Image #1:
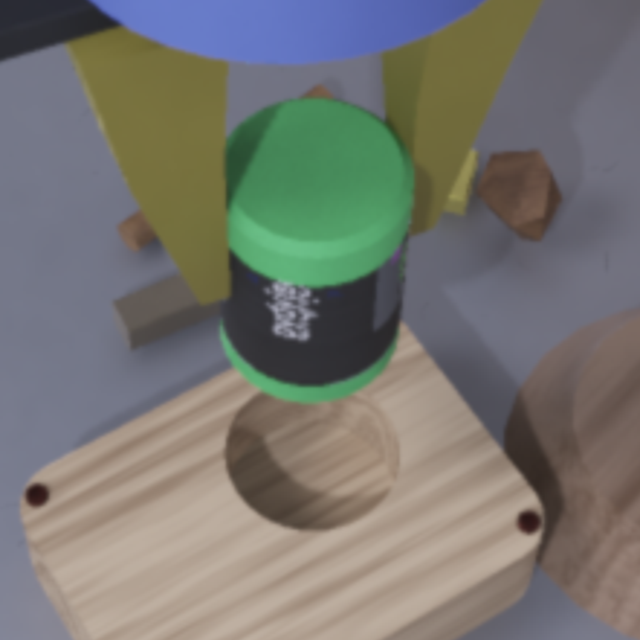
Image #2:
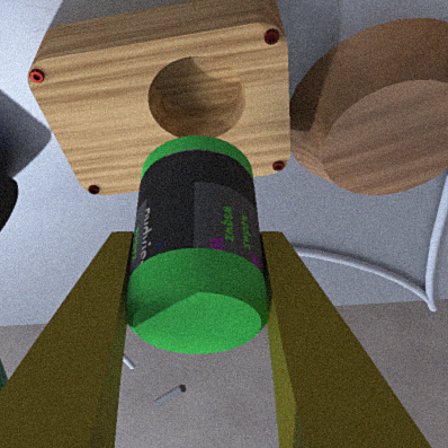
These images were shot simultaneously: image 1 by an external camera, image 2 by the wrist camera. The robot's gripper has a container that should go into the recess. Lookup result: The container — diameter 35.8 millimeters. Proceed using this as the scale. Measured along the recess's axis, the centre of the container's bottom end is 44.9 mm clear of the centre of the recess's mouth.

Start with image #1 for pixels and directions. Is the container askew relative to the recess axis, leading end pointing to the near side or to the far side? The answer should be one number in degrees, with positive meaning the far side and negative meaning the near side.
0
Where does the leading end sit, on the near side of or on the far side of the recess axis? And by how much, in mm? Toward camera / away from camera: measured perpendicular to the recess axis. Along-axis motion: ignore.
far side, 3 mm
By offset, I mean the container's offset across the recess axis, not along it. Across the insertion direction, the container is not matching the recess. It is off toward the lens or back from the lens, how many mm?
Back from the lens, 3 mm.
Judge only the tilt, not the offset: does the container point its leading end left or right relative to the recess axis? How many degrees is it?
0°
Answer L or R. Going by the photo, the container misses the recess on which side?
L
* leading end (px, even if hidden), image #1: [309, 330]
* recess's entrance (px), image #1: [312, 451]
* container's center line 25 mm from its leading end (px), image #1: [311, 259]
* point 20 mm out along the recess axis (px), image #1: [314, 405]
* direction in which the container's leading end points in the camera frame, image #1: [0.00, 0.57, 0.82]
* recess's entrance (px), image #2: [197, 101]
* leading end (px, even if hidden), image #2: [196, 175]
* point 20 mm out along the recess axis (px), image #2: [197, 134]
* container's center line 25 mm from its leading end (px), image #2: [196, 235]
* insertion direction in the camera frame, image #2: [0.00, -0.77, 0.64]
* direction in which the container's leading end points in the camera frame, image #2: [0.00, -0.77, 0.64]
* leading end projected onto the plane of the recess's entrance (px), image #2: [196, 94]
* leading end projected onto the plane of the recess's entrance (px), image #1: [306, 439]
